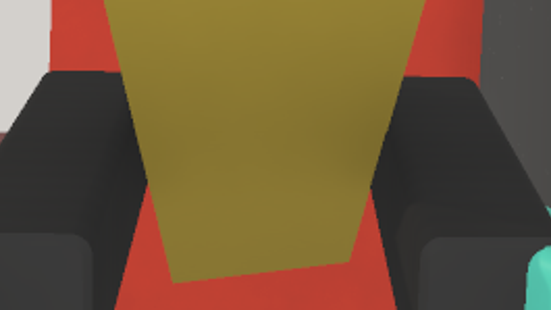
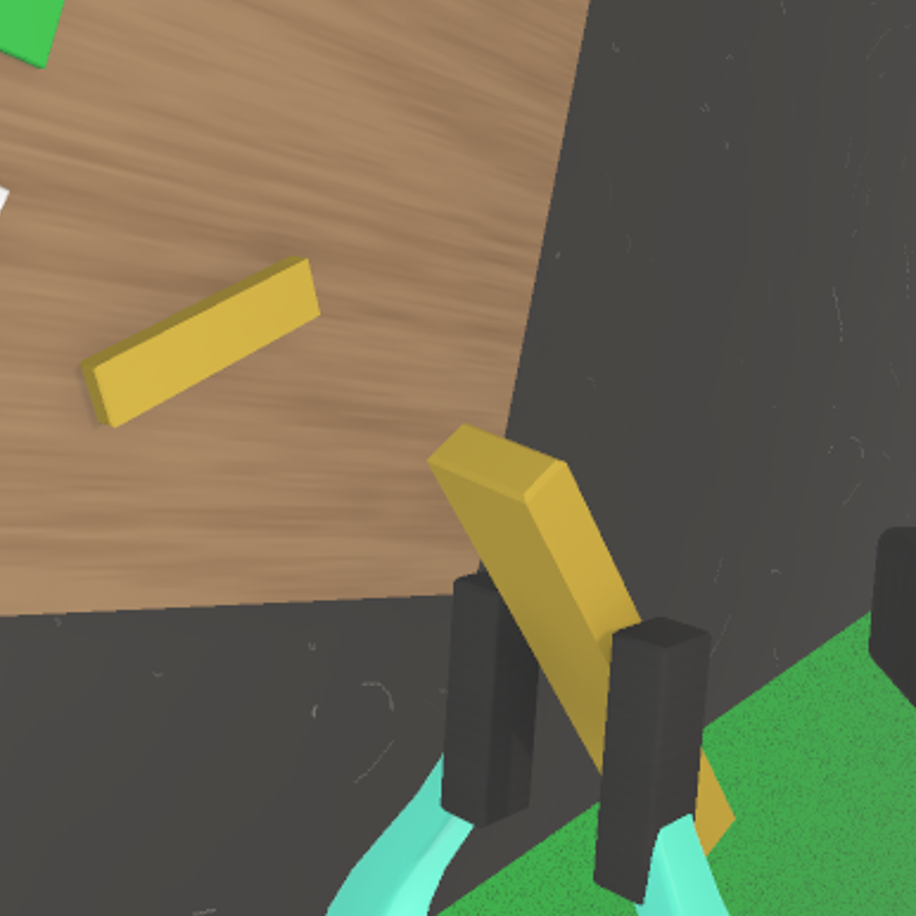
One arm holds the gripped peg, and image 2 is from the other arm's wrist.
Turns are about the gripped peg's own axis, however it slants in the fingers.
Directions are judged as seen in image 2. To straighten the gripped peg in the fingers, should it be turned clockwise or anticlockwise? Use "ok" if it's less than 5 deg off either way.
Anticlockwise

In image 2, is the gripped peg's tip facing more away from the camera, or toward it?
Toward

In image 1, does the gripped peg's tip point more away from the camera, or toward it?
Away
